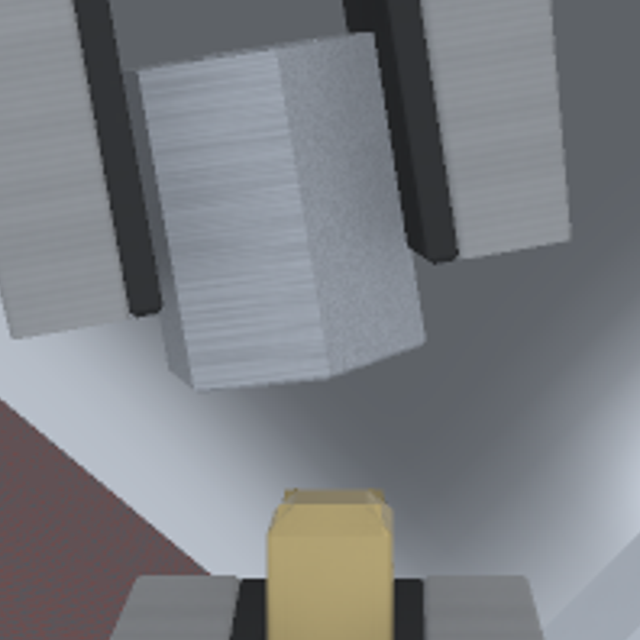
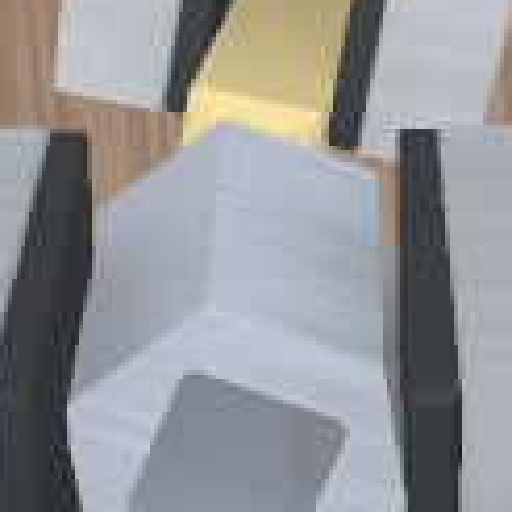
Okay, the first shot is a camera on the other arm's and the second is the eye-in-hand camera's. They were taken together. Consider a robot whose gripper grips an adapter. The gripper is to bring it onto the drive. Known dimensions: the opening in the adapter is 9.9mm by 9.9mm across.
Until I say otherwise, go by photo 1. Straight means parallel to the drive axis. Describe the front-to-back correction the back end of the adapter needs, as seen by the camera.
Leaning away from the camera
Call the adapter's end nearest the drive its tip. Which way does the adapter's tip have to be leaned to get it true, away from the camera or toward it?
Toward
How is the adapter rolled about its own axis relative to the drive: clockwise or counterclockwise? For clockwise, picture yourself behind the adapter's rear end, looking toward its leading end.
clockwise
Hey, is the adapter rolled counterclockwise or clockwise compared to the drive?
clockwise
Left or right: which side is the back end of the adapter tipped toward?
Left
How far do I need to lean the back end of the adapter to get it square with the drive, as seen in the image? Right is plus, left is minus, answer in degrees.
9°
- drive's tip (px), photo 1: (331, 496)
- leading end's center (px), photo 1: (295, 359)
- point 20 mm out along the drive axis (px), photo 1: (330, 238)
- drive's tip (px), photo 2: (242, 172)
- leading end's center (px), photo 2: (250, 259)
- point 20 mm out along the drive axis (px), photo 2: (178, 328)
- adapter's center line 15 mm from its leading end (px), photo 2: (242, 384)
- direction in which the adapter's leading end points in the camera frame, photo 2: [-0.01, -0.30, 0.95]
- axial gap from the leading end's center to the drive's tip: 10.7 mm
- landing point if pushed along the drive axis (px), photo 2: (280, 180)
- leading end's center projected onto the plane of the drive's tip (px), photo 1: (296, 497)
